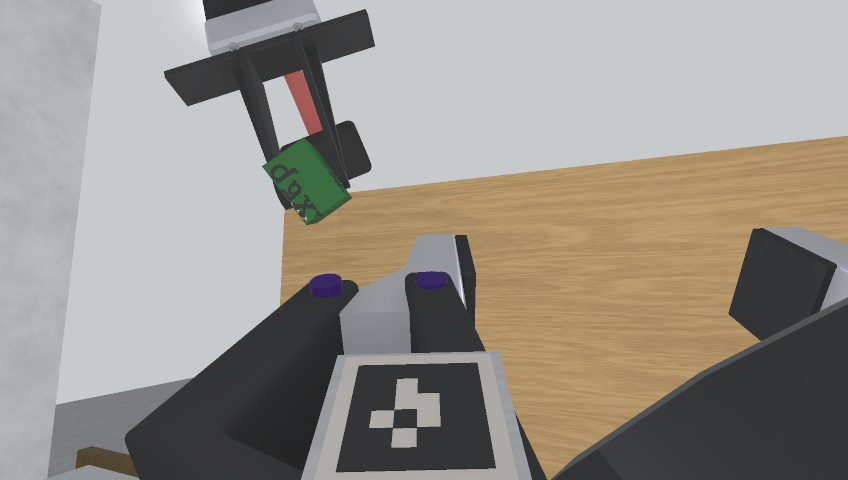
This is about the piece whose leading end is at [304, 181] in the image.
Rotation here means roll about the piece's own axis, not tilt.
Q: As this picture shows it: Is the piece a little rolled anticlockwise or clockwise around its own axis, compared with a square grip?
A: Anticlockwise
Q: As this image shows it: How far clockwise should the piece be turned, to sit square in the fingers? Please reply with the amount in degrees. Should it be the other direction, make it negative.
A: 16
